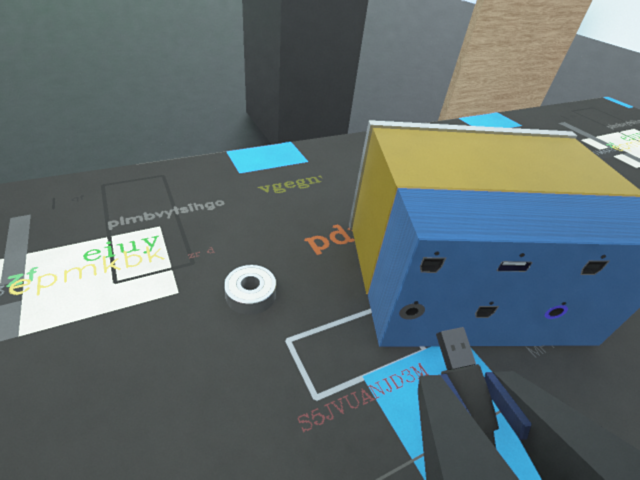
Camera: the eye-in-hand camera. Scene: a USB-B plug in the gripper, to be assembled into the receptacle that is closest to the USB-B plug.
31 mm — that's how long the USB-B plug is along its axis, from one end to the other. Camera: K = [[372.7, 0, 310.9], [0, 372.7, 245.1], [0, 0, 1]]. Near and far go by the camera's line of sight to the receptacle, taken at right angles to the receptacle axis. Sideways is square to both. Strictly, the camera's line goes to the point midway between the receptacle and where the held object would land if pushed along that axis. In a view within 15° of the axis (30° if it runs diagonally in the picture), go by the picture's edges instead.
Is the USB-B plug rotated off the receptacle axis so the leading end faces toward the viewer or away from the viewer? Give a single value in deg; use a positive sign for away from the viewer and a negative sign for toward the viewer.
-28
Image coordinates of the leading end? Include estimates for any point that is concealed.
(447, 330)
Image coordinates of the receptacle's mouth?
(431, 265)
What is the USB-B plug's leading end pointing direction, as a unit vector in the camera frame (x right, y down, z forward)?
[-0.19, -0.92, 0.34]
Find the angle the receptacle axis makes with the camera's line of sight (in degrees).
49°
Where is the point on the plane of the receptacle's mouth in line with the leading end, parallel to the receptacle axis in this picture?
(422, 265)
